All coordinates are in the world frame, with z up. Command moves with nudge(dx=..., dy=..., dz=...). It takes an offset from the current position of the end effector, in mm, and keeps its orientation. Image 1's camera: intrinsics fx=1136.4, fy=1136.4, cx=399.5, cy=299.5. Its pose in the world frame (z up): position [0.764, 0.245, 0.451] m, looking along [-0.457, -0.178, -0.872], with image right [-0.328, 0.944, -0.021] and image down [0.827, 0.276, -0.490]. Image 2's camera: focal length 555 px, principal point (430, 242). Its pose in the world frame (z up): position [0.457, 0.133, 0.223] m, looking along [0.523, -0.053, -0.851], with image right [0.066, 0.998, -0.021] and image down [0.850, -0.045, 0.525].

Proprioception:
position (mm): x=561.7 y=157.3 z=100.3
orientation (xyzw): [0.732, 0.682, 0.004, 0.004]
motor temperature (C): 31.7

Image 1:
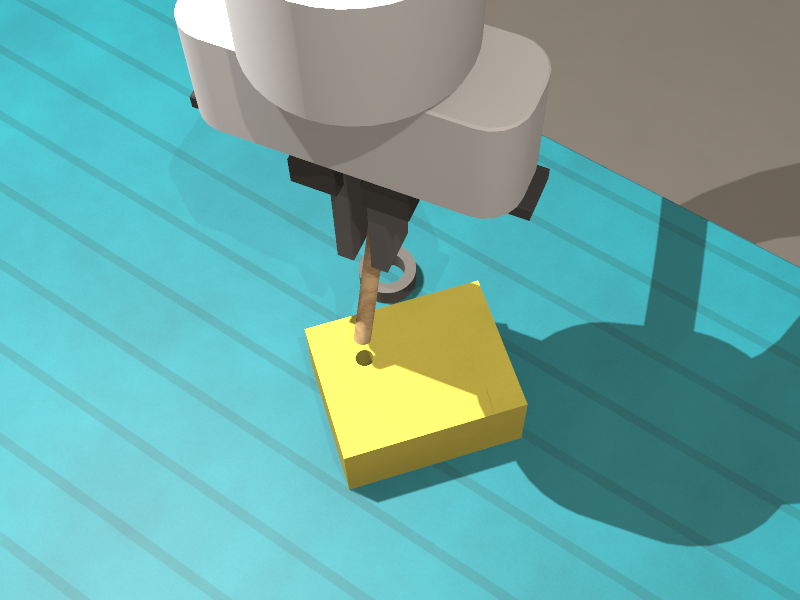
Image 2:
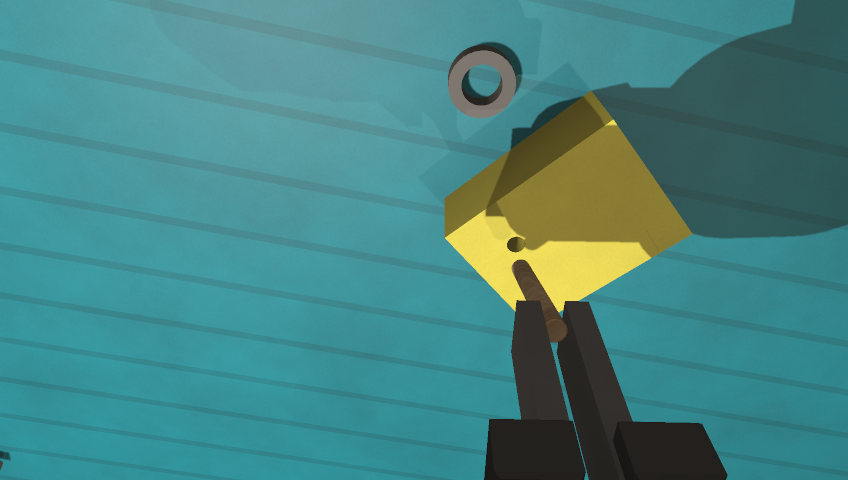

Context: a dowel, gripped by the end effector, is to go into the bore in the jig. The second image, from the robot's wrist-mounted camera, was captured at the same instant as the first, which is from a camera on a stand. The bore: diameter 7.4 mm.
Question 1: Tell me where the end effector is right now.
x=561.7 y=157.3 z=100.3
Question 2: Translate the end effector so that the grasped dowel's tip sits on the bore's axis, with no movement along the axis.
nudge(dx=0.0, dy=0.2, dz=0.0)
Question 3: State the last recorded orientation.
[0.732, 0.682, 0.004, 0.004]
